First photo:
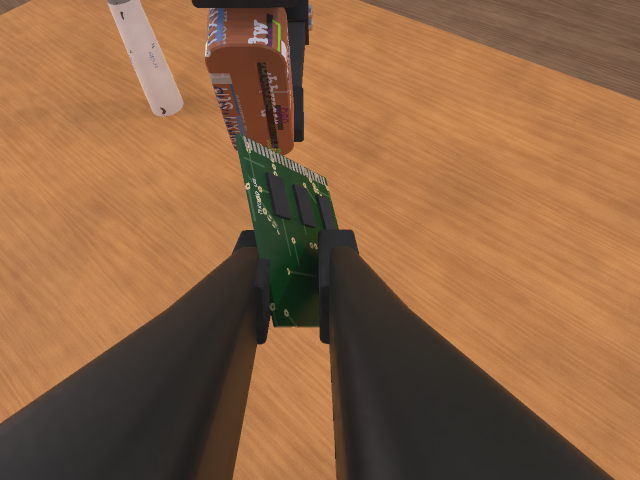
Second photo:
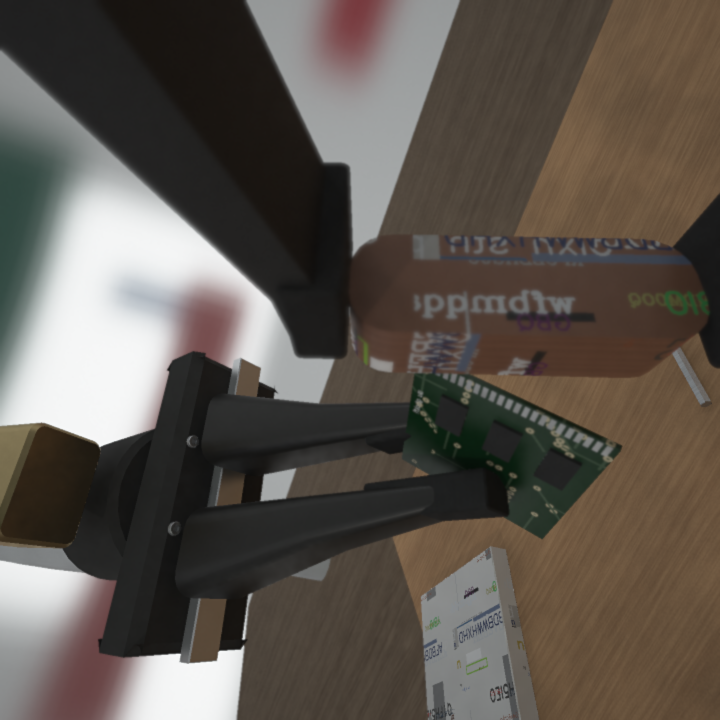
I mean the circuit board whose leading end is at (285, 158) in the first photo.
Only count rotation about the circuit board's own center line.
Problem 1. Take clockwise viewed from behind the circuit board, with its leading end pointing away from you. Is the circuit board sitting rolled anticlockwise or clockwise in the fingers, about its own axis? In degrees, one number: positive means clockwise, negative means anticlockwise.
-31.3
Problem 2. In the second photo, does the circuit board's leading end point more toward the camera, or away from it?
toward
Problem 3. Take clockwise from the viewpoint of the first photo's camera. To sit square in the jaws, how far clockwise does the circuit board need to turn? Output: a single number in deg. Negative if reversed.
31.3
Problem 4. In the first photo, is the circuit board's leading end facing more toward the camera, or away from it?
away
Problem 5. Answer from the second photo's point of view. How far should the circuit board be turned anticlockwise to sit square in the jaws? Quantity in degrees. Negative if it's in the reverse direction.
31.3
